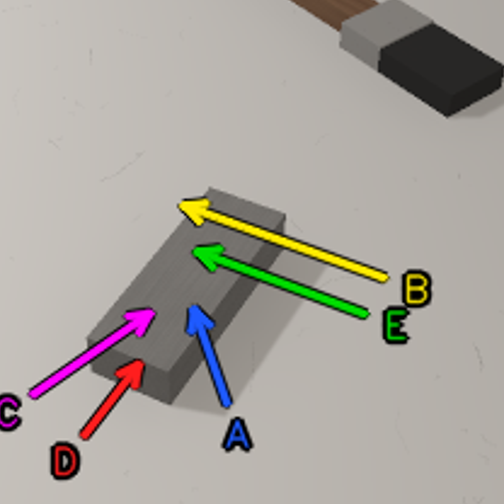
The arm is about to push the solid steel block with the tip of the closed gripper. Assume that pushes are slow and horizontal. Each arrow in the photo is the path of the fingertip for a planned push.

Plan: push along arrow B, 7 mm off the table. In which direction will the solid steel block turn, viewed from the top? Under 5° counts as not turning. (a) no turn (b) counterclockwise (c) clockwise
b
